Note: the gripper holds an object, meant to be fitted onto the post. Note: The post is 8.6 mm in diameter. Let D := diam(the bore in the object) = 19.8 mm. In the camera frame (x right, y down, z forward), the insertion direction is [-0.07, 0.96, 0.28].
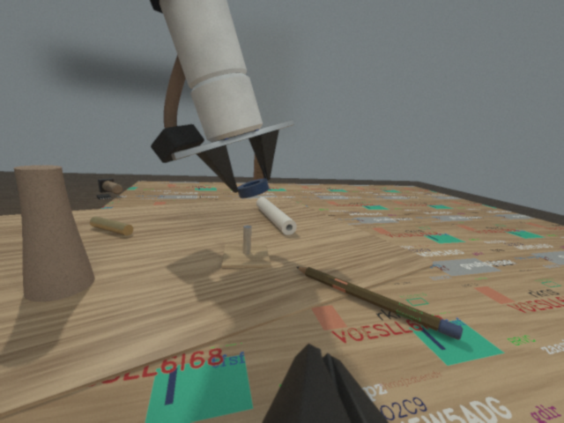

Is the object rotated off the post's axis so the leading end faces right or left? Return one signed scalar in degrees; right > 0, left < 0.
19

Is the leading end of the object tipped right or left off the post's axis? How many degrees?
Right, 19°

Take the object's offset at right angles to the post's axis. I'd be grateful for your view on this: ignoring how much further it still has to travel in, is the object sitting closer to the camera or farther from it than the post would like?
farther

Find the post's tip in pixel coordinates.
(247, 226)

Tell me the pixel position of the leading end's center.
(254, 192)

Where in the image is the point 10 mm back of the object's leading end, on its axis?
(251, 184)

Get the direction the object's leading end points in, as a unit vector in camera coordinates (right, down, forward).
[0.27, 0.92, 0.30]

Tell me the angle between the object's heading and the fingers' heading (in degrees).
0°

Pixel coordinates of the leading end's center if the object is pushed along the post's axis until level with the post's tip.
(253, 218)
